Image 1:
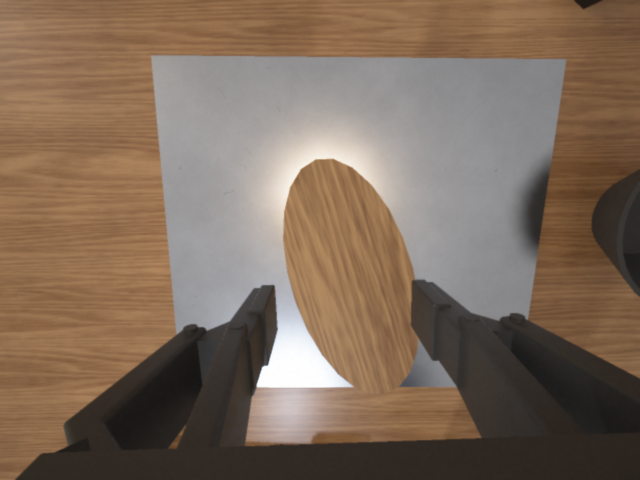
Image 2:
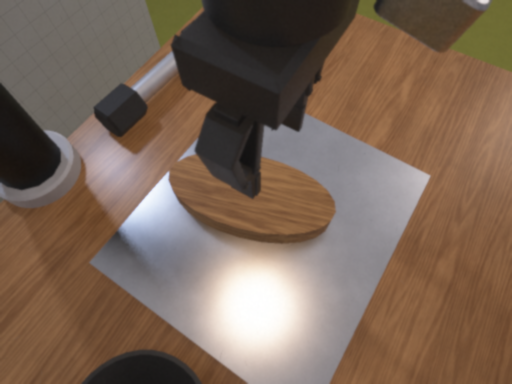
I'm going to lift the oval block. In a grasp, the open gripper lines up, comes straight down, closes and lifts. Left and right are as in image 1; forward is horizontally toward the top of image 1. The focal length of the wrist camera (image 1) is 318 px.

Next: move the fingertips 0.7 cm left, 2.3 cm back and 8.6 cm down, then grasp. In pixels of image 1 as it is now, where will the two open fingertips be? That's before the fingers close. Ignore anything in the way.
(282, 290) and (366, 287)

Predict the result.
A finger hits the oval block on the way in.
